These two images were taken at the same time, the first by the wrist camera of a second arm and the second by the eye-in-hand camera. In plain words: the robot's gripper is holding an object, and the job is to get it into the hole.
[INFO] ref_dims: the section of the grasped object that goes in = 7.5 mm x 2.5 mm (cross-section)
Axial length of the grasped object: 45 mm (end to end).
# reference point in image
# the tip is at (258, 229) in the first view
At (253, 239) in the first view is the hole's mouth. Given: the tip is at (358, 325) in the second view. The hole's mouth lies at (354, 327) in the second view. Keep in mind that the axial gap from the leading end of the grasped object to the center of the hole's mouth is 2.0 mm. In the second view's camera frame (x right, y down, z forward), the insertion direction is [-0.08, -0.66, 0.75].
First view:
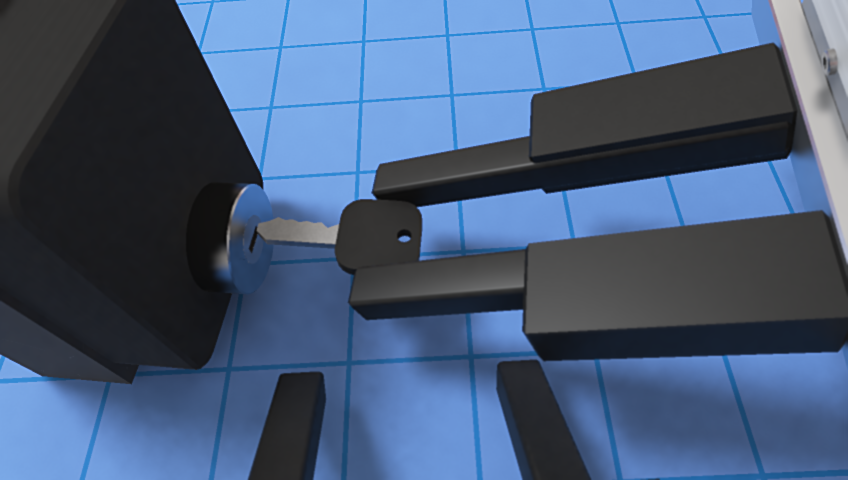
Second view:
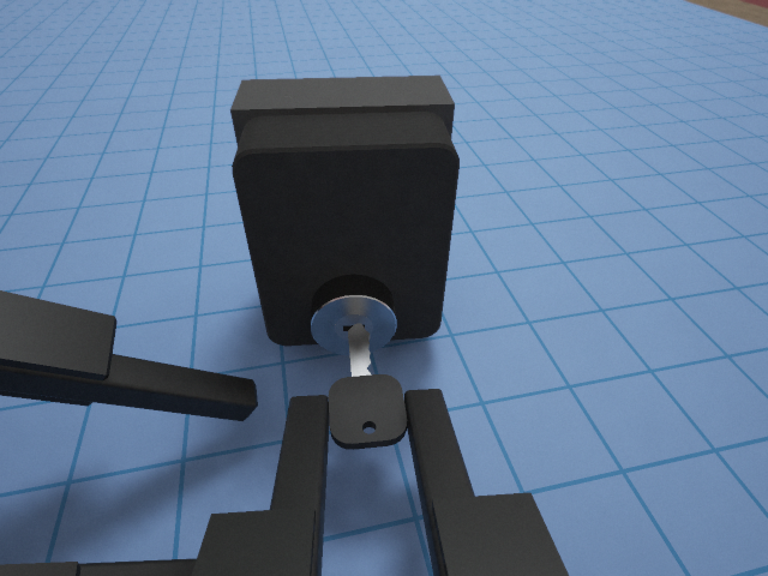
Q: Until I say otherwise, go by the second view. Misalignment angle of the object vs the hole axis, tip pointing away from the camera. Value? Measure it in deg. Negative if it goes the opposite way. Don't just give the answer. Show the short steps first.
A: If it were straight, the object would be seen about 46° from end-on
It's seen about 49° from end-on
Its rear end leans 49 - 46 = 3° farther from the camera, so its tip points closer to the camera
Answer: -3
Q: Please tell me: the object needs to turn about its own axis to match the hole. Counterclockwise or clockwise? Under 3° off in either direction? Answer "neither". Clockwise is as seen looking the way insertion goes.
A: neither
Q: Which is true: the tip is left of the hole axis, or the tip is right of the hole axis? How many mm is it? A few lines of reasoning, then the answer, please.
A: Tip at (358, 325), hole at (354, 327)
Gap along the axis ≈ 2.0 mm
Pushed straight in, it lands at (357, 321)
Its miss has a component of 4.3 px right
Scale that way ≈ 2.85 px/mm
Offset = 4.3 / 2.85 = 1.5 mm
Answer: Right, 1.5 mm
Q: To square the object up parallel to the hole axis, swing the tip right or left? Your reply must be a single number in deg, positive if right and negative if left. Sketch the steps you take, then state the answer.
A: Tip at (358, 325)
30 mm back along its center line: (366, 400)
If it were straight, that would be at (362, 397)
The difference has a component of 3.2 px right
At about 3.31 px/mm, that's 3.2 / 3.31 = 1.0 mm
Its rear end leans asin(1.0 / 30) = 2° that way, so its tip points left
Answer: 2
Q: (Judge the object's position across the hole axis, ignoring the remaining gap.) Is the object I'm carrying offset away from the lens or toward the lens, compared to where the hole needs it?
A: It's offset toward the lens.
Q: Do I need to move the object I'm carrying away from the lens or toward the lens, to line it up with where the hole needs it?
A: I need to move it away from the lens.
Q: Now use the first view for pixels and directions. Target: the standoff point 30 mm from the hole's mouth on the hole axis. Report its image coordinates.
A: (359, 245)
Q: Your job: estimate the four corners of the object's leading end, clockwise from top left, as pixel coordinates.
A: (258, 223), (260, 228), (258, 235), (256, 230)
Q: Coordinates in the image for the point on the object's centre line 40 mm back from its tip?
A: (404, 238)
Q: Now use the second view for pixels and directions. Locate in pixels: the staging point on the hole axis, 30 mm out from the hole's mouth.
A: (357, 397)
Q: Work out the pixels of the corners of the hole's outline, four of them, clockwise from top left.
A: (342, 325), (364, 324), (364, 330), (343, 331)
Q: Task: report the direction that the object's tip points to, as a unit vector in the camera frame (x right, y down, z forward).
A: [-0.12, -0.70, 0.70]
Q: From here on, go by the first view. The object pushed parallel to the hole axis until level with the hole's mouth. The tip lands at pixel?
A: (251, 229)
